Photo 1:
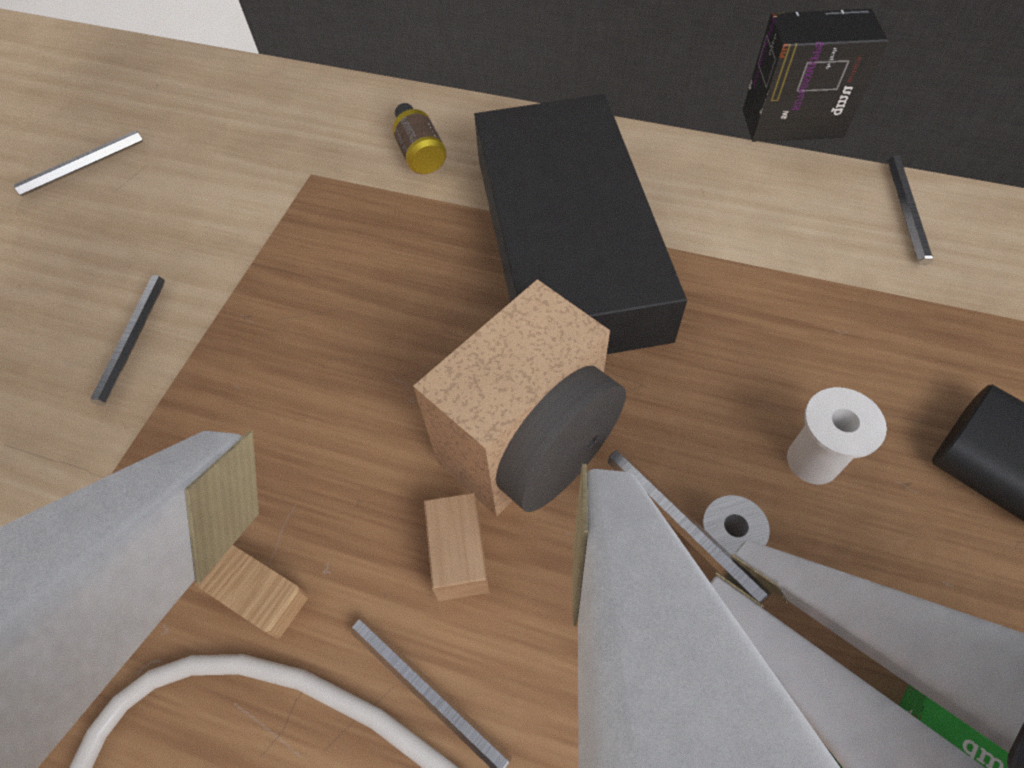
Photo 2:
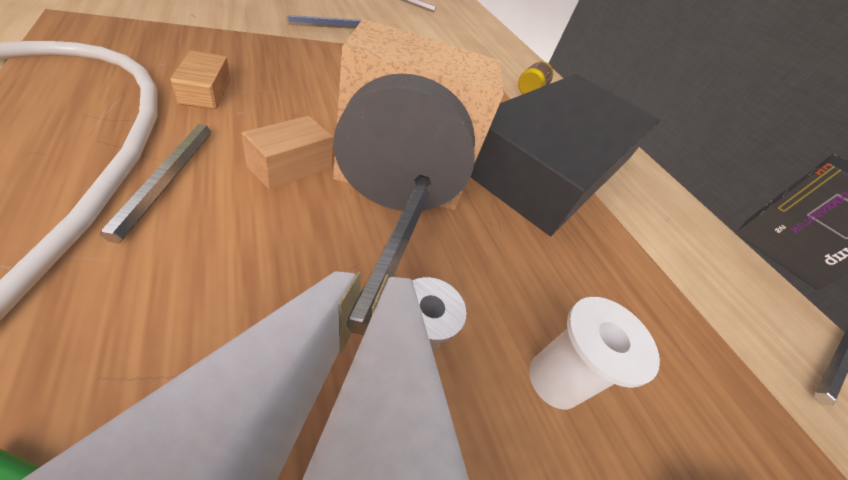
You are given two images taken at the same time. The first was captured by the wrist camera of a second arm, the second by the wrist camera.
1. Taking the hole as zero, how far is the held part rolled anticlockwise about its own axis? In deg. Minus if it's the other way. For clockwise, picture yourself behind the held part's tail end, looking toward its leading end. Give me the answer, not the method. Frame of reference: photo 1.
13
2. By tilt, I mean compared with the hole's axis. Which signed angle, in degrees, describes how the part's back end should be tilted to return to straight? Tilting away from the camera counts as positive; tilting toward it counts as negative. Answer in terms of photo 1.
+10°
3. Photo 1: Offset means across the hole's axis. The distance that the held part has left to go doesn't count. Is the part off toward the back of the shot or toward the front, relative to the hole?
Toward the front
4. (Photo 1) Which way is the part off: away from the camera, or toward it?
toward
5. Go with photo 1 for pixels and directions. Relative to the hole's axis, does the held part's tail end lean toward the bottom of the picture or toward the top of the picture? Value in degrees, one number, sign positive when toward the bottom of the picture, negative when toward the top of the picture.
5
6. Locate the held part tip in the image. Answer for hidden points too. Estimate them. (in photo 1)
(613, 455)
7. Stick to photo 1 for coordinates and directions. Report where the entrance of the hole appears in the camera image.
(592, 442)
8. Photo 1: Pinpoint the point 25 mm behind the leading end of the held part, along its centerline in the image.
(663, 503)
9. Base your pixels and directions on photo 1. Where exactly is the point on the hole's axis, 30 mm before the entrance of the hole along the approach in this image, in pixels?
(658, 494)
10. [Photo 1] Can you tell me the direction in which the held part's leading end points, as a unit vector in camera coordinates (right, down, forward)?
[-0.60, -0.60, 0.54]
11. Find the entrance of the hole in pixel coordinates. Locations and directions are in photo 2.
(422, 182)
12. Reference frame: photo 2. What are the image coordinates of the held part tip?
(421, 192)
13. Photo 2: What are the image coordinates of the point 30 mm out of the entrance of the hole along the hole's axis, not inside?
(413, 233)
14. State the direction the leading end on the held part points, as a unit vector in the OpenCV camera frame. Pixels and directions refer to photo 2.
[0.22, -0.59, 0.78]
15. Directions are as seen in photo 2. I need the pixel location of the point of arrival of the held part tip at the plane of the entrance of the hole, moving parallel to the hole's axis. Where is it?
(424, 177)
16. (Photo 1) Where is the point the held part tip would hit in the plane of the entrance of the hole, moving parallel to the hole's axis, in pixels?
(593, 439)
